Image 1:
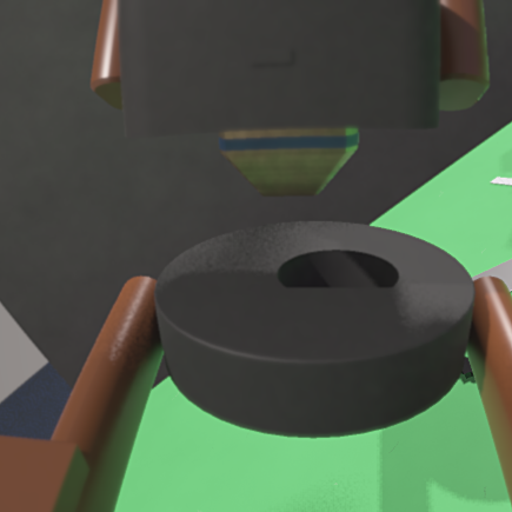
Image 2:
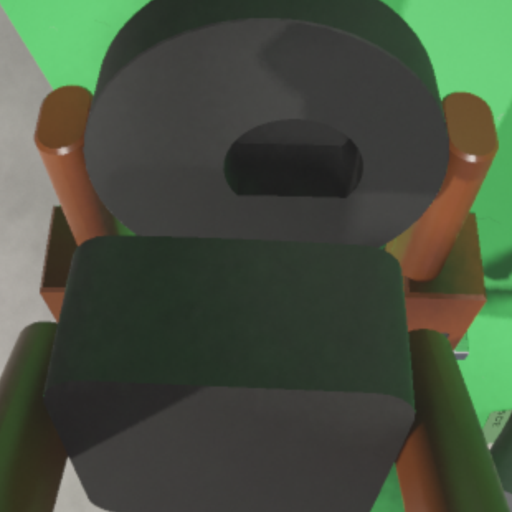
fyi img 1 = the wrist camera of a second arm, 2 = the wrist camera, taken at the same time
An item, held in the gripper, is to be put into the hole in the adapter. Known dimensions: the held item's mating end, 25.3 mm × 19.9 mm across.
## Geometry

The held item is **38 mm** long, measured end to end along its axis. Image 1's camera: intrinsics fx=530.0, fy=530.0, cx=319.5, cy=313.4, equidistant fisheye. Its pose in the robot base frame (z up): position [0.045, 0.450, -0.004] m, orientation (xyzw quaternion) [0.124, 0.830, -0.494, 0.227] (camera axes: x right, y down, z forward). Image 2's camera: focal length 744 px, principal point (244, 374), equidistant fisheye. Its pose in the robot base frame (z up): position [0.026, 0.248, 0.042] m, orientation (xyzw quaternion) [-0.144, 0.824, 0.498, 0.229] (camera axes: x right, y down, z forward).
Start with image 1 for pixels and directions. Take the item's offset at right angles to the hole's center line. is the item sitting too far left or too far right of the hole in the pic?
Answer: too far left
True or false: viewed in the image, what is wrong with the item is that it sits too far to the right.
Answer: False
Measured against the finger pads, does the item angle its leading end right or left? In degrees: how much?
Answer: right, 1°
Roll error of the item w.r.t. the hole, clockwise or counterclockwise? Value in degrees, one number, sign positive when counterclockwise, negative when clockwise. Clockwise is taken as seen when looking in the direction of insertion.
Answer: -1
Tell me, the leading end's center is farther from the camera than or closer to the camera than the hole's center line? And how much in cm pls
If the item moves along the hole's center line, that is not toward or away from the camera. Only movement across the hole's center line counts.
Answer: closer, 0.49 cm
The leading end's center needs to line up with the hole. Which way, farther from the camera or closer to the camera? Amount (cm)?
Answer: farther, 0.49 cm
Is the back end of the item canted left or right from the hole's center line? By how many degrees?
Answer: left, 1°
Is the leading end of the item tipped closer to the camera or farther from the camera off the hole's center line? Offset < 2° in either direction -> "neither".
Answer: closer
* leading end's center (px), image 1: (290, 192)
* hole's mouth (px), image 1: (338, 272)
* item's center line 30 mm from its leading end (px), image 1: (285, 32)
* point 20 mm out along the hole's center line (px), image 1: (339, 179)
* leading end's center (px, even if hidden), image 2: (239, 267)
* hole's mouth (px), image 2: (293, 169)
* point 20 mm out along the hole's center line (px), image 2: (295, 256)
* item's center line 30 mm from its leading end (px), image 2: (230, 420)
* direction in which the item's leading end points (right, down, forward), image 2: [0.04, -0.86, 0.51]
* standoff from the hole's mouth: 1.88 cm
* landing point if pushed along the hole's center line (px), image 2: (242, 187)
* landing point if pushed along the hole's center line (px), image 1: (292, 282)
